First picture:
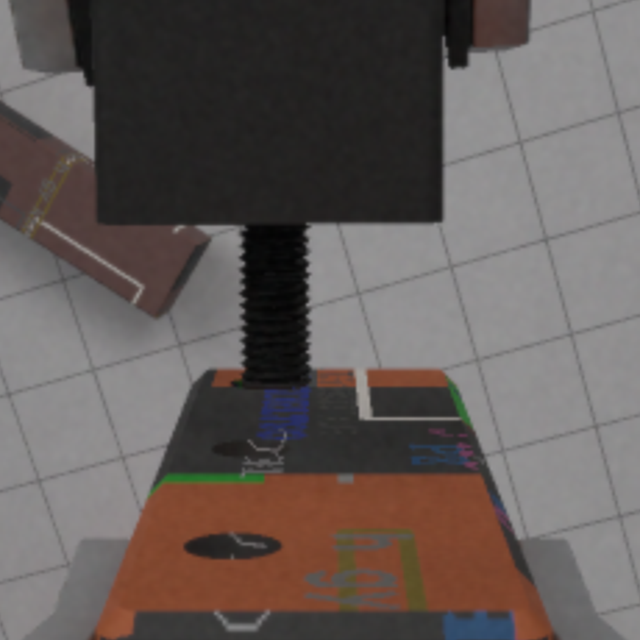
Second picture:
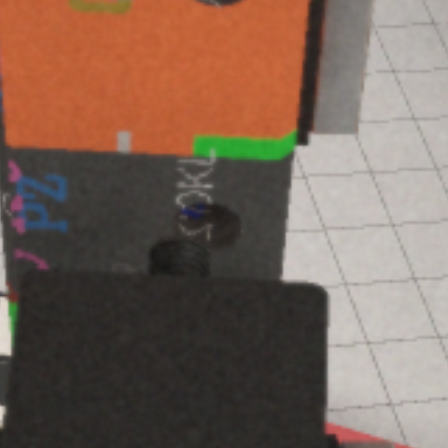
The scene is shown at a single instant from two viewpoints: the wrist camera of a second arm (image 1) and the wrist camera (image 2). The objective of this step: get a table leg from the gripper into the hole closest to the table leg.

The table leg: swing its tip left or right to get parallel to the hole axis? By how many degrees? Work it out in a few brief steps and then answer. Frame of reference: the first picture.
Tip at x=276, y=383
20 mm back along its center line: x=273, y=134
If it were straight, that would be at x=274, y=134
The difference has a component of 1.1 px left
At about 12.59 px/mm, that's 1.1 / 12.59 = 0.1 mm
Its tail end leans asin(0.1 / 20) = 0° that way
So: 0 deg

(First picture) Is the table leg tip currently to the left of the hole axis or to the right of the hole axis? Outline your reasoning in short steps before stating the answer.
Tip at x=276, y=383, hole at x=250, y=448
Gap along the axis ≈ 6.1 mm
Pushed straight in, it lands at x=276, y=455
Its miss has a component of 26.1 px right
Scale that way ≈ 11.85 px/mm
Offset = 26.1 / 11.85 = 2.2 mm
So: Right

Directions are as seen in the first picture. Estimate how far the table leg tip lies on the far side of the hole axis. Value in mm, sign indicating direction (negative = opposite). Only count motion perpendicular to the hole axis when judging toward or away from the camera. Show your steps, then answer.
The first picture: tip at x=276, y=383, hole at x=250, y=448
The second picture: tip at x=179, y=255, hole at x=206, y=227
Let g be the gap along the axis, d the offset away from the first picture's camera, and s the offset to the right in the first picture
s ≈ 2.2 mm
In the first picture it looks 5.4 mm out along the axis: 0.98 g + 0.22 d = 5.4
In the second picture it looks 2.7 mm out along the axis: 0.73 g + 0.69 d + 0.03 s = 2.7
Solving: g = 6.1 mm, d = -2.6 mm
So: -2.6
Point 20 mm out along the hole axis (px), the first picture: x=247, y=209
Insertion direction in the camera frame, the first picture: [0.00, 0.96, 0.29]
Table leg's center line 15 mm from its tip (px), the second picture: x=171, y=380
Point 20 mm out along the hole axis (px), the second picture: x=196, y=389
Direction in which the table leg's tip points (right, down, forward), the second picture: [0.06, -0.79, 0.62]
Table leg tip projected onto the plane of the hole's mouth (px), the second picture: x=183, y=207
